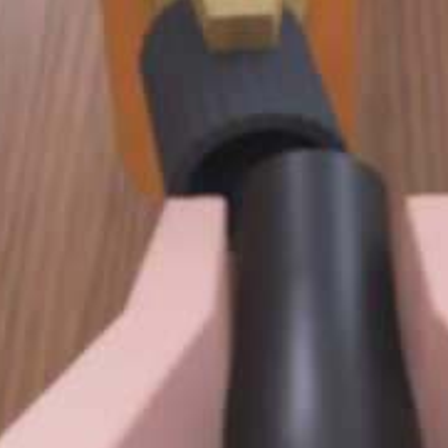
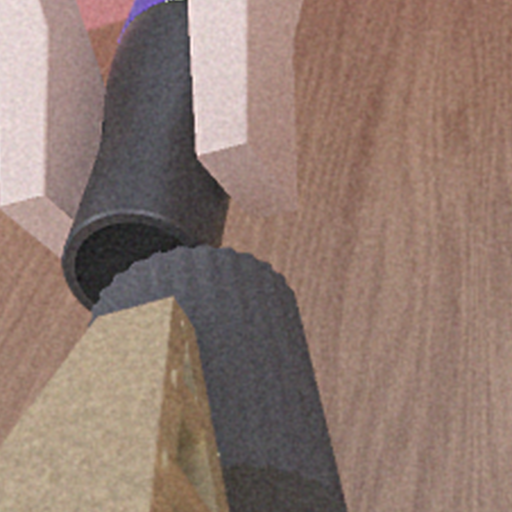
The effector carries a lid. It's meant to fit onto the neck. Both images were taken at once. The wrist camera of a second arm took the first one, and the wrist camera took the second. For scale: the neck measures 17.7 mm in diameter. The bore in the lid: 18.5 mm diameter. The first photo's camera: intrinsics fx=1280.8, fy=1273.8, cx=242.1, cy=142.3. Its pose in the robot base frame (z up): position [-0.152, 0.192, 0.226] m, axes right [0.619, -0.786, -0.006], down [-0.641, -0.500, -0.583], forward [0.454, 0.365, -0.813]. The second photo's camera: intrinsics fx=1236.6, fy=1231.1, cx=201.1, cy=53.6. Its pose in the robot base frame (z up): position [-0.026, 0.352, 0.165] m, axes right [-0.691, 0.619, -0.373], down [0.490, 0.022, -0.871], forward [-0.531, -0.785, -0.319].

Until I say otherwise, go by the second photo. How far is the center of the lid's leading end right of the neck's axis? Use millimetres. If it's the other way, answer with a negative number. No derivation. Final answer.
7.6
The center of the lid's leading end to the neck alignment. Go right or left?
left
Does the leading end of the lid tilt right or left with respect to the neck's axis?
left
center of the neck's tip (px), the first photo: (312, 197)
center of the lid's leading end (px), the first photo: (260, 186)
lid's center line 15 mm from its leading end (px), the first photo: (238, 111)
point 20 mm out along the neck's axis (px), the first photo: (308, 75)
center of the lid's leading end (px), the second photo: (194, 324)
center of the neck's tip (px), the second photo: (136, 273)
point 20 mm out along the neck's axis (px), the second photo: (101, 401)
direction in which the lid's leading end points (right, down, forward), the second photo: [-0.11, -0.54, 0.84]
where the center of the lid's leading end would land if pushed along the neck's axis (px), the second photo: (200, 292)
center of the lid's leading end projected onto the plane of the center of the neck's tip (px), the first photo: (260, 221)
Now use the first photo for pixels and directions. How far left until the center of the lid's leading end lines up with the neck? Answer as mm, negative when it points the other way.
-6.1
